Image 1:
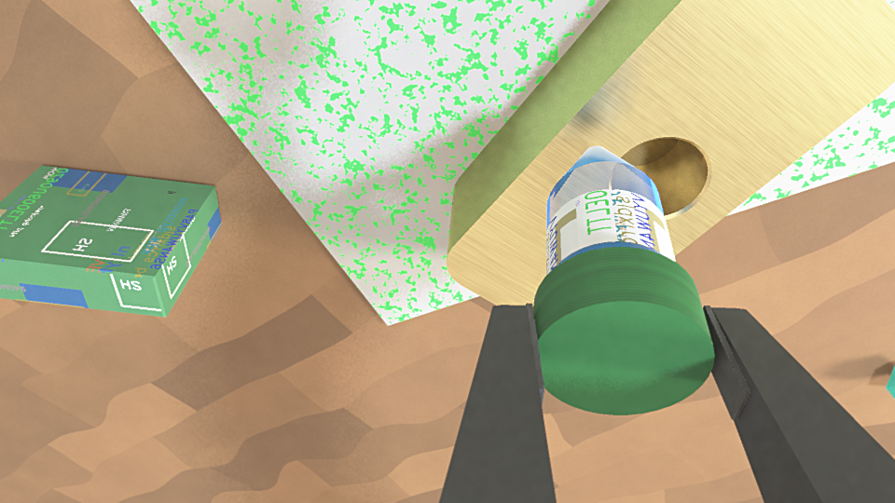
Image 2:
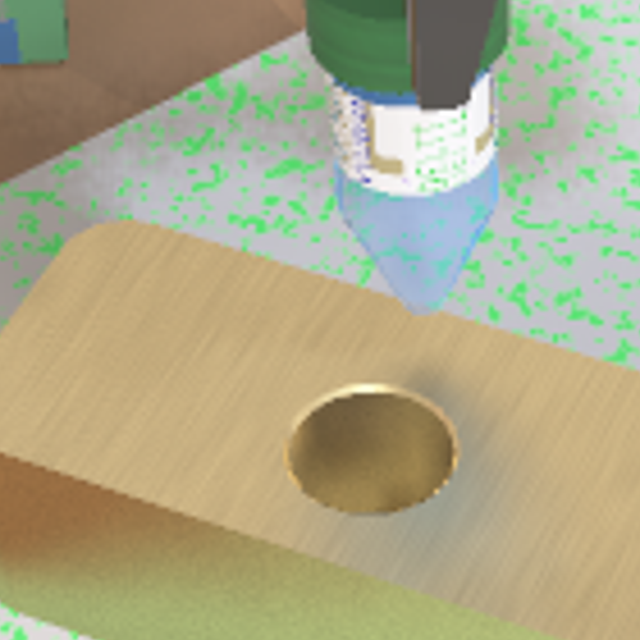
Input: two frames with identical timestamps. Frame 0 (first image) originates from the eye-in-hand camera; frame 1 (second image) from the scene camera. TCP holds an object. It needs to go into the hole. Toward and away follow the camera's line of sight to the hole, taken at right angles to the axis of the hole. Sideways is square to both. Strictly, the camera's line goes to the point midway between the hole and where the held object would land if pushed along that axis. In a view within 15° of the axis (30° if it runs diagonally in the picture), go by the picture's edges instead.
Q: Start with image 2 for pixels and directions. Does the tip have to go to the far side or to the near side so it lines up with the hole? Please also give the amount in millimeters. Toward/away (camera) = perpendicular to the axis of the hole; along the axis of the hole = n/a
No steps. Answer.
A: near side, 20.4 mm
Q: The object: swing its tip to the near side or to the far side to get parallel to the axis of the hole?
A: far side
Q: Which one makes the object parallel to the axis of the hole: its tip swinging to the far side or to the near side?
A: far side
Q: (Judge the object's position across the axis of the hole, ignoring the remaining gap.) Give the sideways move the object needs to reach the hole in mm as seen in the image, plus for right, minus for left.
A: -7.9 mm
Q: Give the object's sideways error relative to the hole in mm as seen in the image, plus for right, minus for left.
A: +7.9 mm
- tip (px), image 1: (595, 156)
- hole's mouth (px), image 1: (659, 181)
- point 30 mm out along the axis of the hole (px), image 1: (688, 257)
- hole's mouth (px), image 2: (371, 448)
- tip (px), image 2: (423, 302)
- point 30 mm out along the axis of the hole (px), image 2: (366, 299)
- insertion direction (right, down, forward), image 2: [0.01, 0.69, 0.72]
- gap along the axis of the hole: 8.5 mm
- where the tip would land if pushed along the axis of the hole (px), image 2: (424, 344)
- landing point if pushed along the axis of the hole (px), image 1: (591, 138)
